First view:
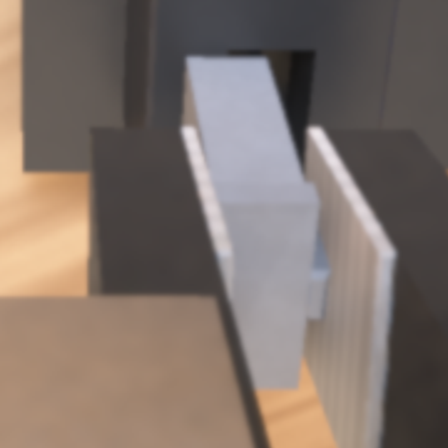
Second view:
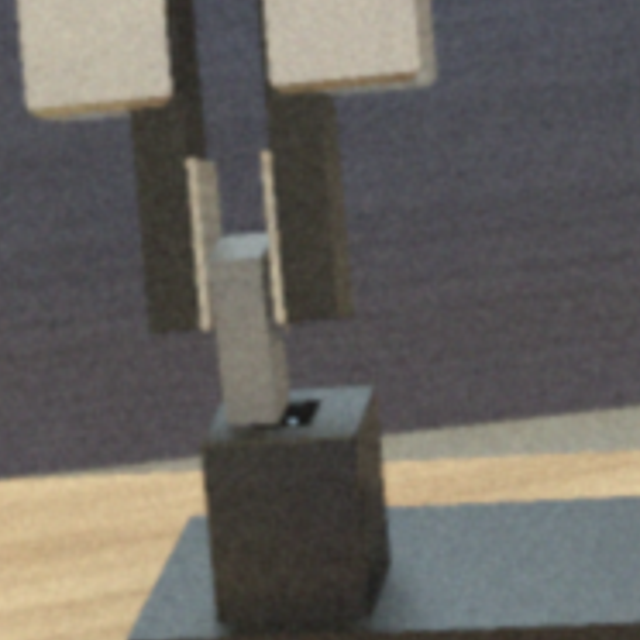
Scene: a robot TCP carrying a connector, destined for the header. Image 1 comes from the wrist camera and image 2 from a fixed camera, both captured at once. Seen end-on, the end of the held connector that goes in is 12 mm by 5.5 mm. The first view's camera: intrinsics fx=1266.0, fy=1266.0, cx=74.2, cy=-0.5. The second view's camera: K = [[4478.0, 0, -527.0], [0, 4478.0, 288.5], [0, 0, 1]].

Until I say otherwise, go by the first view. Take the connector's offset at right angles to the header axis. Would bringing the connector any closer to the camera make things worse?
Yes

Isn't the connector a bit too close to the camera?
Yes

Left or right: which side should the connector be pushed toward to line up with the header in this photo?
right

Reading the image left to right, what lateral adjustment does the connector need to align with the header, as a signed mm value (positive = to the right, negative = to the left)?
+3 mm

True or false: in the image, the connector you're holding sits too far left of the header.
True
